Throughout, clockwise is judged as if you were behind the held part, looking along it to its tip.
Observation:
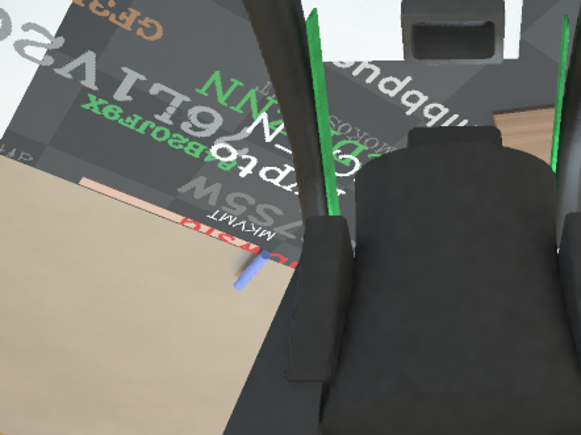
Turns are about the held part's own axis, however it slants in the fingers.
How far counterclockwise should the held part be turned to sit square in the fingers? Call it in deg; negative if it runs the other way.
0.0
